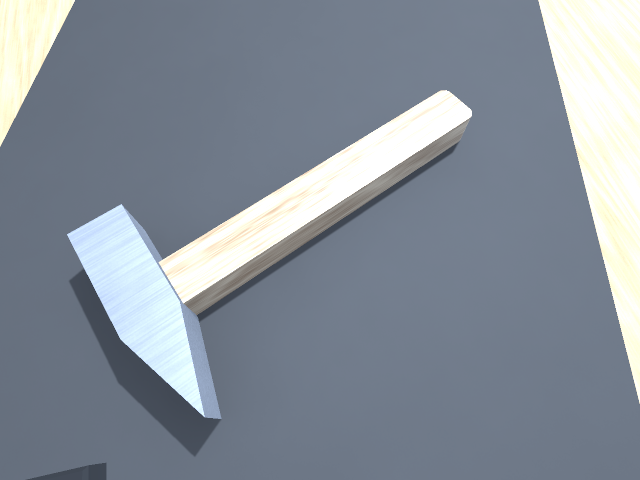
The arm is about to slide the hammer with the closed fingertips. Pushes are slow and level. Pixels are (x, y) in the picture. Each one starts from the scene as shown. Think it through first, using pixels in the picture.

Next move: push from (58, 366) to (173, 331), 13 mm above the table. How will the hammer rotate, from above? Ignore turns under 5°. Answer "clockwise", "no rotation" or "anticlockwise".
Center of mass: (167, 285)
Looking along the push, its line passes 25 mm right of the center of mass.
Pushing on the right turns it counterclockwise.
Answer: anticlockwise

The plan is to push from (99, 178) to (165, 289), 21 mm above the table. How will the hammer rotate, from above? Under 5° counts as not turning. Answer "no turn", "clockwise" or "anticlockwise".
Center of mass: (167, 285)
Looking along the push, its line passes 1 mm right of the center of mass.
That leaves almost no lever to turn it.
Answer: no turn

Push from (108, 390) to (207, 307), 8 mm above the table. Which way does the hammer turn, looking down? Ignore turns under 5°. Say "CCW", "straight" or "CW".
Center of mass: (167, 285)
Looking along the push, its line passes 22 mm right of the center of mass.
Pushing on the right turns it counterclockwise.
Answer: CCW

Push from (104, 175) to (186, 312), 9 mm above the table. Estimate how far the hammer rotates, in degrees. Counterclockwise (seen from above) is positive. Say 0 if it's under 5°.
Center of mass: (167, 285)
Looking along the push, its line passes 1 mm left of the center of mass.
That leaves almost no lever to turn it.
Answer: 0

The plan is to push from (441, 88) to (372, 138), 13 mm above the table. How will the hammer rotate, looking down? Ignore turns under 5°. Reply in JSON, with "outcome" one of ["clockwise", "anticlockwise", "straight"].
Center of mass: (167, 285)
The line of the push goes through the center of mass.
That leaves almost no lever to turn it.
Answer: {"outcome": "straight"}
